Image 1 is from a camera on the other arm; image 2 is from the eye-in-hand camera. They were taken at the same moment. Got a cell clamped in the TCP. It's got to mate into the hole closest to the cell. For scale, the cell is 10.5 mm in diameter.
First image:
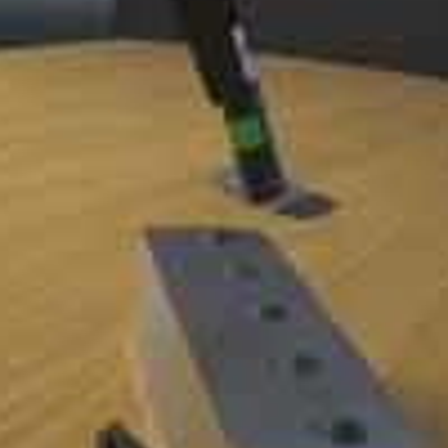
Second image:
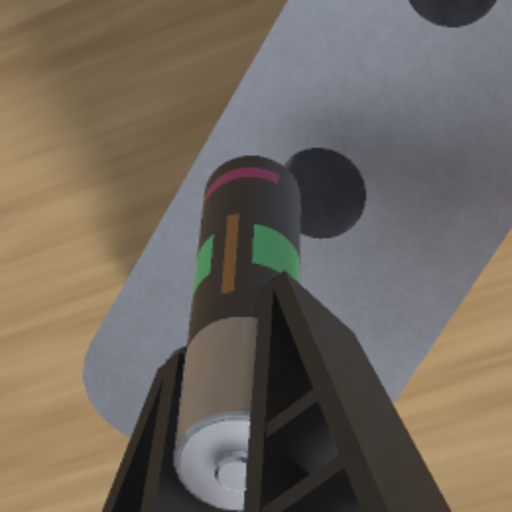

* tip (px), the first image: (268, 200)
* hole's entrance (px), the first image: (239, 271)
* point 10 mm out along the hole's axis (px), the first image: (242, 233)
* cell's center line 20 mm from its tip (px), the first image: (247, 123)
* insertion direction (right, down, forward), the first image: [-0.02, 0.92, 0.40]
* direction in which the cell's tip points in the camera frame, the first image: [0.30, 0.92, 0.26]
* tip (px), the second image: (252, 195)
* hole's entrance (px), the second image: (319, 193)
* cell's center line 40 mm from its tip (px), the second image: (239, 433)
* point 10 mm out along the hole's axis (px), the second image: (303, 214)
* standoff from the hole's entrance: 19.3 mm
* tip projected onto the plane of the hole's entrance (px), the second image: (289, 158)
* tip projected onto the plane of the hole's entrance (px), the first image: (261, 273)
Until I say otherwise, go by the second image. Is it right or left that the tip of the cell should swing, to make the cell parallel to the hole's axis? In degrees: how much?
right, 11.6°
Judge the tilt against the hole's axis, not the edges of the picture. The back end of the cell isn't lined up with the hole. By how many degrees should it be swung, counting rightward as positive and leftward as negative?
-11.6°
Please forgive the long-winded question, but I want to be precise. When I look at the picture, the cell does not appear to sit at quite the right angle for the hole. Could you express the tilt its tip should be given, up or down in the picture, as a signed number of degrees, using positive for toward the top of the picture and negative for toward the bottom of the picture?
-15.8°
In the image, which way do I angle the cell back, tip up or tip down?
Tip down
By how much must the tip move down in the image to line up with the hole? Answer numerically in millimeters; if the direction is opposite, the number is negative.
4.3
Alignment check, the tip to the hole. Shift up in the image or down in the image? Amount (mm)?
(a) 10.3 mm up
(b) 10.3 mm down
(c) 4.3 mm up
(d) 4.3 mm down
d
